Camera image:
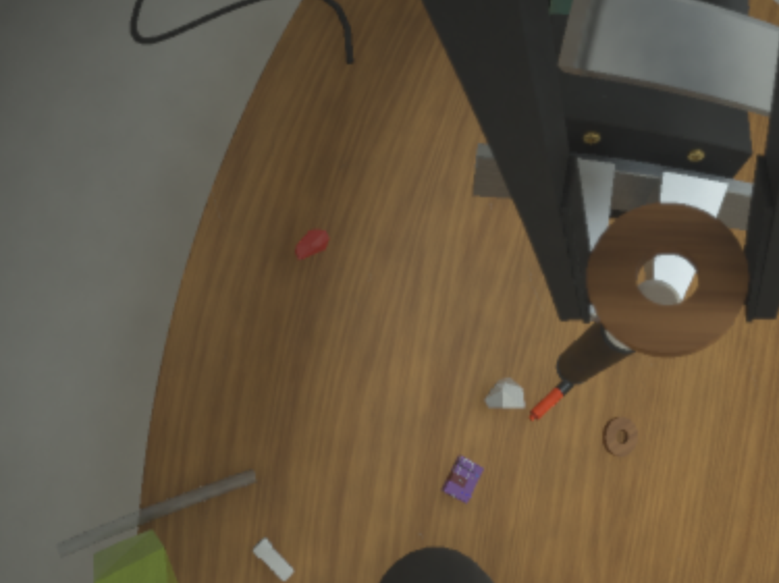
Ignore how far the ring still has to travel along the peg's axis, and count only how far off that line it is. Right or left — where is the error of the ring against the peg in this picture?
Left
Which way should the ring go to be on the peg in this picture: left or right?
right
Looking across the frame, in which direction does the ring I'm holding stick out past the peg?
To the left.
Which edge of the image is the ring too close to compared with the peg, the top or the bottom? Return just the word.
top
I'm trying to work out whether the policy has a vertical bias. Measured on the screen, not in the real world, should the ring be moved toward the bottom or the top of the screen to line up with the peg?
Bottom
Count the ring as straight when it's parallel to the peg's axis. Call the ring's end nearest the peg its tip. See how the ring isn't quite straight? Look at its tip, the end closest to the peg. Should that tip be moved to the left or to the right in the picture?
Left
